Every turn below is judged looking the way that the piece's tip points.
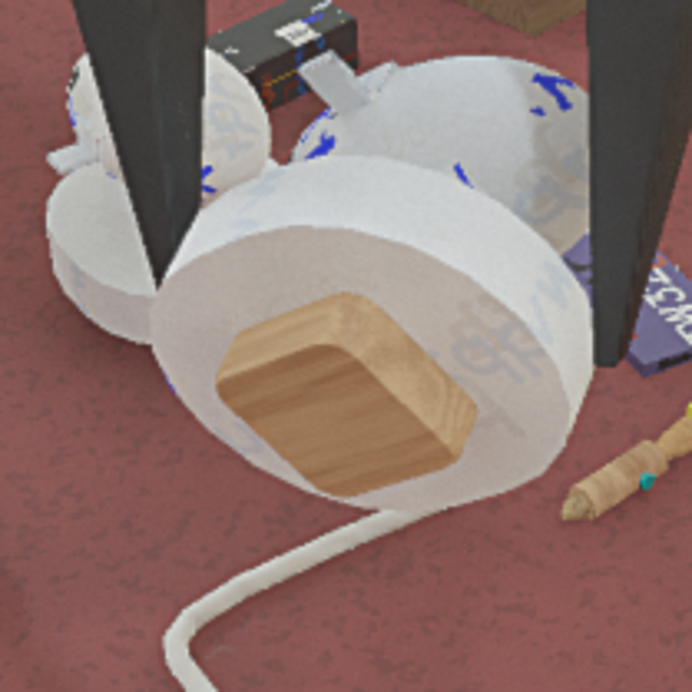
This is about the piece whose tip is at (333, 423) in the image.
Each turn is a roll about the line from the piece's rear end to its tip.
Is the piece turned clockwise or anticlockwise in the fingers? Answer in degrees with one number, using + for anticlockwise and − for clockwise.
-30.7
